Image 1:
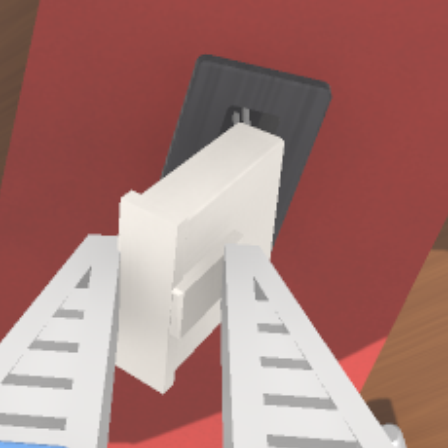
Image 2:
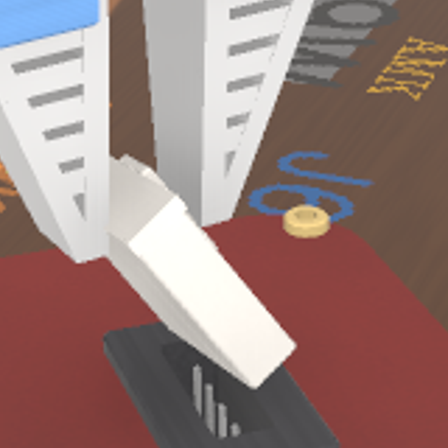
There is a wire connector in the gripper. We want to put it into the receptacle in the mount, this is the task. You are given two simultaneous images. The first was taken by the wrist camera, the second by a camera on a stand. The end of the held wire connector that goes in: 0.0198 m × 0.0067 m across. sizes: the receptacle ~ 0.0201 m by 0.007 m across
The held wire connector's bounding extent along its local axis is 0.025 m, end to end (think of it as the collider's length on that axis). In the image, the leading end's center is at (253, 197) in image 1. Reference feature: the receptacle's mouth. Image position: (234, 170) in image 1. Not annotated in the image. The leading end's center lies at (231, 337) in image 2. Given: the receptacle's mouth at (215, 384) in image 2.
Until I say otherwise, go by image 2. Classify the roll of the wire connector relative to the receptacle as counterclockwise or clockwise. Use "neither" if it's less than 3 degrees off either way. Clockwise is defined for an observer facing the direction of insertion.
Counterclockwise

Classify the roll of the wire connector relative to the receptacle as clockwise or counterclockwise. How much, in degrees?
12 degrees counterclockwise

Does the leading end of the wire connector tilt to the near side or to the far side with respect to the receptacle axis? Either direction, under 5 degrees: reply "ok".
Far side

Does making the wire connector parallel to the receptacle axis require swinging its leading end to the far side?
No

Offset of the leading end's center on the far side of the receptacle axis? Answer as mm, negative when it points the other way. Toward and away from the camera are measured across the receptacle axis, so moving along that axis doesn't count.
+1.3

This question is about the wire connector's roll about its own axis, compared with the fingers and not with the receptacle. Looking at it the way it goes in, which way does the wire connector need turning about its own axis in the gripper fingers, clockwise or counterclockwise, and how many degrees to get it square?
3° counterclockwise

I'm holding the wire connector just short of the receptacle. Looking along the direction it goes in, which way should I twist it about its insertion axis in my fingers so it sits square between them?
Counterclockwise

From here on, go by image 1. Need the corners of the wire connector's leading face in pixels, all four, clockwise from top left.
(238, 119), (285, 138), (269, 274), (224, 252)

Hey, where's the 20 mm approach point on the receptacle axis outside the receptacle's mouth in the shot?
(240, 285)

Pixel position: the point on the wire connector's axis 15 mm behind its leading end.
(190, 254)

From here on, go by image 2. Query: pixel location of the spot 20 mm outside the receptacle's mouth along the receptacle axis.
(210, 225)

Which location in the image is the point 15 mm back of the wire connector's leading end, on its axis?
(155, 249)

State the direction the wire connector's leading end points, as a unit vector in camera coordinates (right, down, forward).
[0.60, 0.70, 0.38]

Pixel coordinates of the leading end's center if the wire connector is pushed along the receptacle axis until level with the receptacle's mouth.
(232, 378)

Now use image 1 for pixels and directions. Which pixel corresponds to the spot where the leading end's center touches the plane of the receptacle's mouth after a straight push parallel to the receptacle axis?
(251, 171)

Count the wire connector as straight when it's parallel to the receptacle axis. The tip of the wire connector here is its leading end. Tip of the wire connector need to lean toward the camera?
Yes

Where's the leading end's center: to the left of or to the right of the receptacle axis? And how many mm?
2.3 mm right

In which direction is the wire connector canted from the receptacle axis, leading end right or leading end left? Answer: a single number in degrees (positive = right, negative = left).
+31

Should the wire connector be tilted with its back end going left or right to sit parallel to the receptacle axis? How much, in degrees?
31 degrees right
